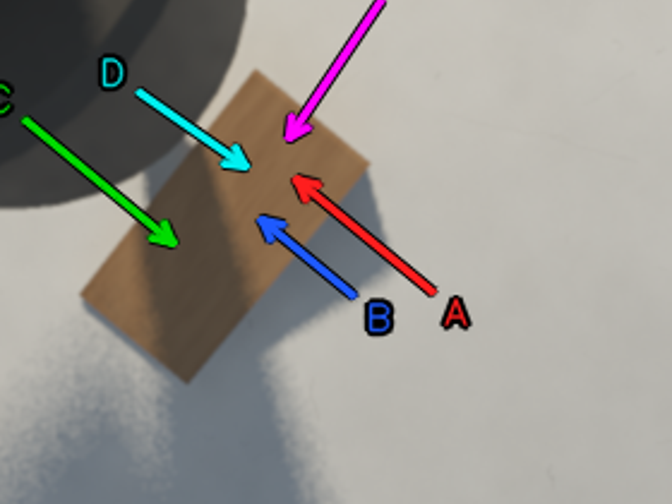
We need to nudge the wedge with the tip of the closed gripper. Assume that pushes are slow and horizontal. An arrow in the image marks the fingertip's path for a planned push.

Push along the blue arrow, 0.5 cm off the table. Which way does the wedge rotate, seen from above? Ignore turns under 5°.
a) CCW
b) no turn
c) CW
b
